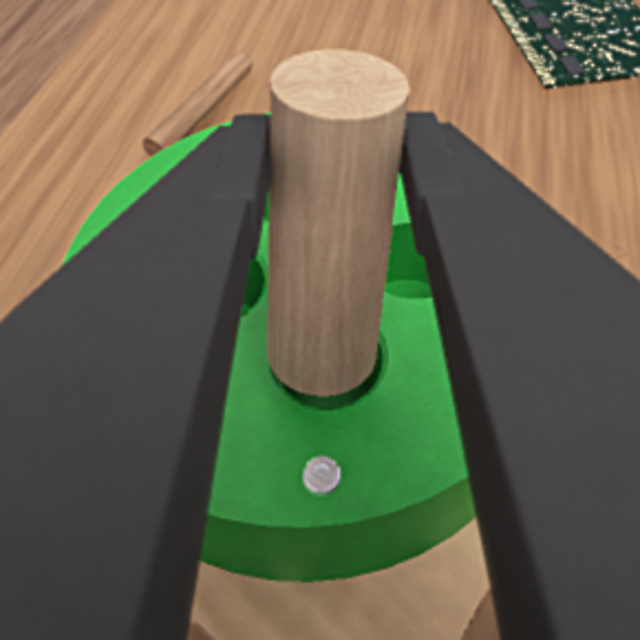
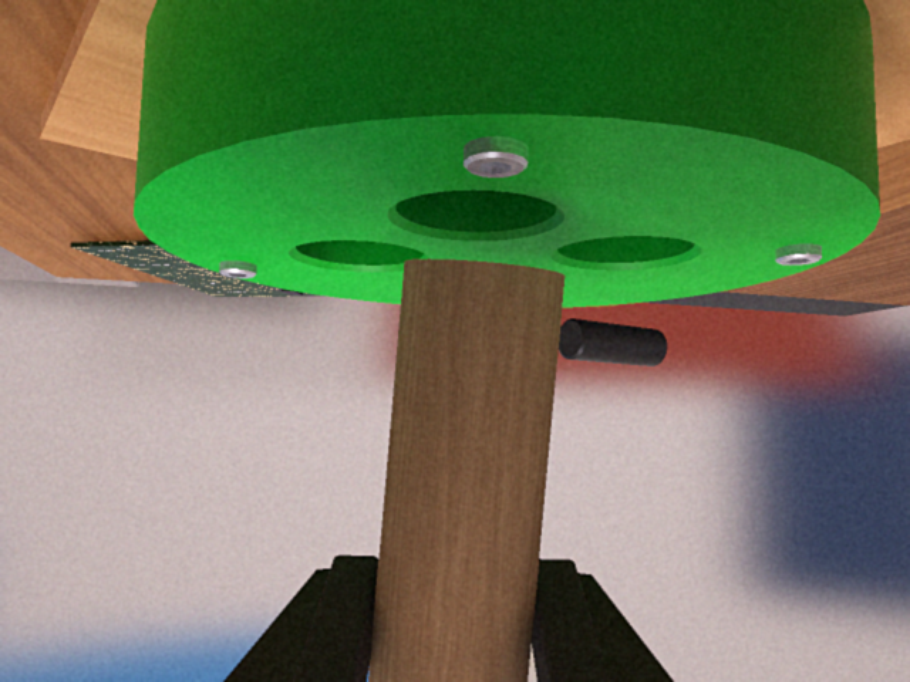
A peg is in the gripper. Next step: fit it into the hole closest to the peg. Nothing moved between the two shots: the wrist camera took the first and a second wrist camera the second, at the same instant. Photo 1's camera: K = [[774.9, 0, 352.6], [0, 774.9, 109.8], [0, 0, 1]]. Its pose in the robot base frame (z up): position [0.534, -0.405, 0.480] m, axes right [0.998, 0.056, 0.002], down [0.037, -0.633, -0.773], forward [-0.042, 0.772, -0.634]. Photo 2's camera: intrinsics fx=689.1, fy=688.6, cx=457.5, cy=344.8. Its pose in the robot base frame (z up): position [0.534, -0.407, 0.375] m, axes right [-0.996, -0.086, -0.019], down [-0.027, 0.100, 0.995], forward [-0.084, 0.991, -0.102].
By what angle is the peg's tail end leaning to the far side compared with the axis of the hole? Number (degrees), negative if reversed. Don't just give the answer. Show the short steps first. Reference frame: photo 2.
If it were straight, the peg would be seen about 78° from end-on
It's seen about 85° from end-on
Its tail end leans 85 - 78 = 7° to the far side, so its tip points to the near side
Answer: 7
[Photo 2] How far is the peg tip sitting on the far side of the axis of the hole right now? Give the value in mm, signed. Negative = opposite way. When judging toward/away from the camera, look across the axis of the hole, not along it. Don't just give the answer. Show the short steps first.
Photo 2: tip at x=484, y=269, hole at x=475, y=218
Photo 1: tip at x=321, y=349, hole at x=328, y=354
Let g be the gap along the axis, d the offset away from photo 2's camera, and s the offset to the right in photo 2
s ≈ 1.2 mm
In photo 2 it looks 6.2 mm out along the axis: 0.96 g + 0.28 d = 6.2
In photo 1 it looks 0.9 mm out along the axis: 0.55 g + 0.84 d - 0.01 s = 0.9
Solving: g = 7.6 mm, d = -3.9 mm
Answer: -3.9
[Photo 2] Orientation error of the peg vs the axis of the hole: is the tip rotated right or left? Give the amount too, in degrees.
4° right
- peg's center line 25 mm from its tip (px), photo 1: x=328, y=246
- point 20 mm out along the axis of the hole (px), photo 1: x=326, y=289
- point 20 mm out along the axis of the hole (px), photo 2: x=473, y=371
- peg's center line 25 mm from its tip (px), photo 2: x=466, y=470
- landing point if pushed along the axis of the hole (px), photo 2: x=485, y=209
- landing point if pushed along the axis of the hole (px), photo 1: x=322, y=373
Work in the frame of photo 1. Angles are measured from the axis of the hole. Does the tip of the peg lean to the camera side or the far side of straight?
It leans to the camera side, by 7°.
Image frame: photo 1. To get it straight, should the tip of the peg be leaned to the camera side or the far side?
Lean it 7° to the far side.
